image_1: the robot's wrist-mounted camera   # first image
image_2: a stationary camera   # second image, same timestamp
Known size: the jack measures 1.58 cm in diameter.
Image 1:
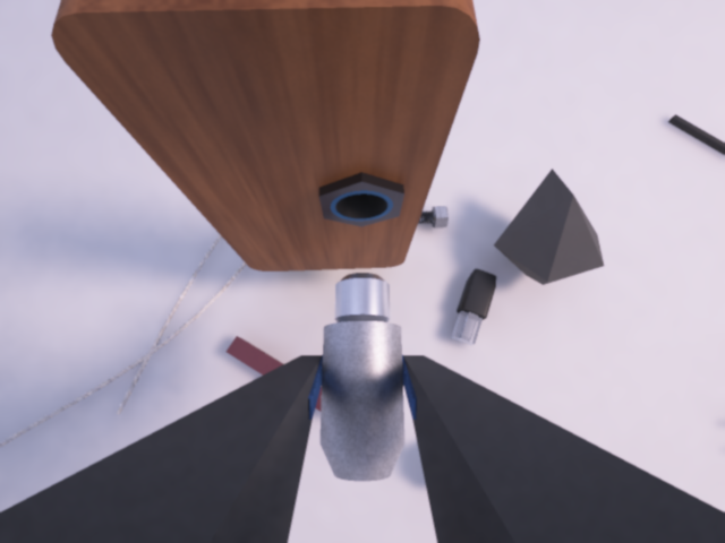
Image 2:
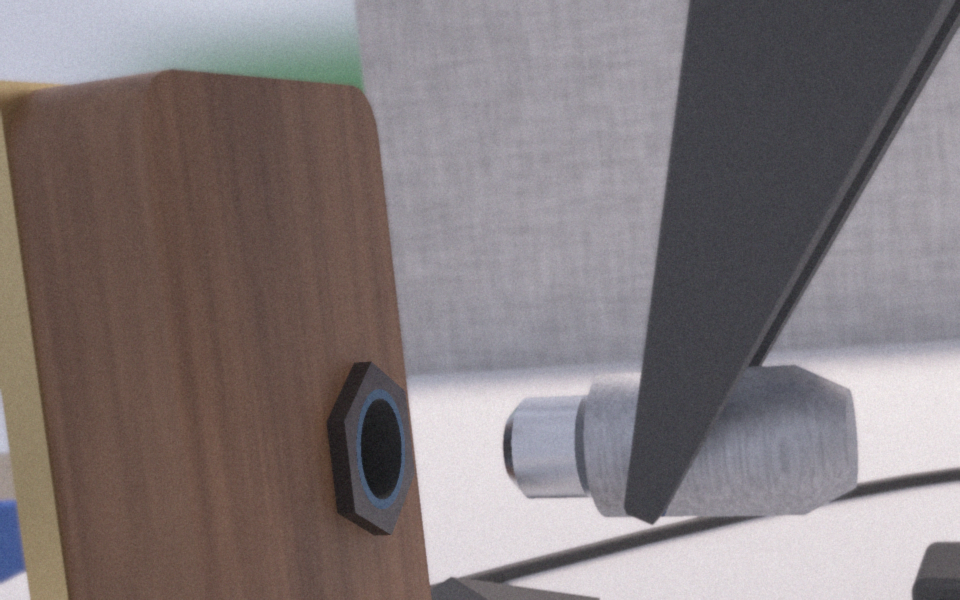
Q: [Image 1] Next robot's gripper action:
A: Swing the gripped plug's rear end 2° right, pivoting on its tip. Move the gripped plug 1 mm right and 1 mm towards the camera. Then push it straight in.
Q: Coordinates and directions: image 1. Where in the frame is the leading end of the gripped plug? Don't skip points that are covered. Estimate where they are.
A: (362, 278)
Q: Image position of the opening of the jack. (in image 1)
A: (361, 207)
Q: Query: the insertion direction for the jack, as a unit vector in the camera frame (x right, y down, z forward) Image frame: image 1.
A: [-0.04, -0.95, 0.31]
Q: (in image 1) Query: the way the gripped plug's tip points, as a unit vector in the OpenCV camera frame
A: [0.00, -0.95, 0.31]
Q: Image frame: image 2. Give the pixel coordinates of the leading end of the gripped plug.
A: (515, 448)
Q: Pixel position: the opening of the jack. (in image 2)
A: (381, 448)
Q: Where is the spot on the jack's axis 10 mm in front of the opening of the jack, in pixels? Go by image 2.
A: (441, 446)
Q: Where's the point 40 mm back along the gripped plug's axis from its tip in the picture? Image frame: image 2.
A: (785, 440)
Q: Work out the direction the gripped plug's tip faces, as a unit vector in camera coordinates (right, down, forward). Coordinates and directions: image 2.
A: [-0.93, 0.07, 0.37]
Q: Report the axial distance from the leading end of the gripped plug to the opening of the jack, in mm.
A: 22 mm
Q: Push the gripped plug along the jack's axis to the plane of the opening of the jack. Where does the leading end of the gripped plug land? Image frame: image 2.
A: (380, 453)
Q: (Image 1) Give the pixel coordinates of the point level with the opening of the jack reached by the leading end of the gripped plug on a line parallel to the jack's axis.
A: (359, 208)
